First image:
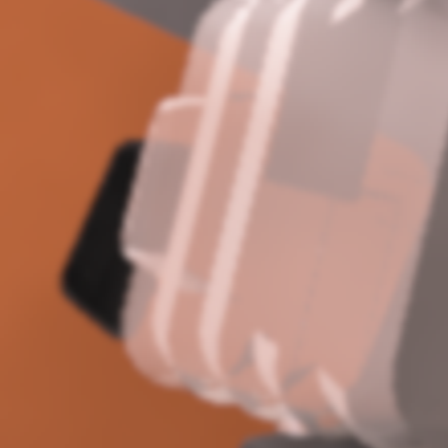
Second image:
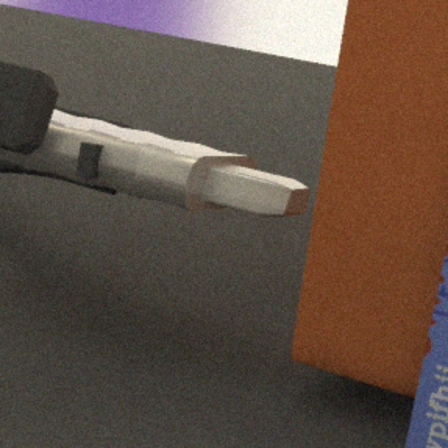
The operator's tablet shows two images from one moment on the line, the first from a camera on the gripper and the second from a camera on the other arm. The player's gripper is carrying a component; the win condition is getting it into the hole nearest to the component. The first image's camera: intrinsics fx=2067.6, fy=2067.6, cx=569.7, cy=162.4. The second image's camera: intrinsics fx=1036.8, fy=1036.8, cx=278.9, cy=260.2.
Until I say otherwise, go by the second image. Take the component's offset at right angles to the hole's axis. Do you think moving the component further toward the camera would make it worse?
Yes
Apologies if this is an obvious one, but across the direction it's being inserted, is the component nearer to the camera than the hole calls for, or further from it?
nearer
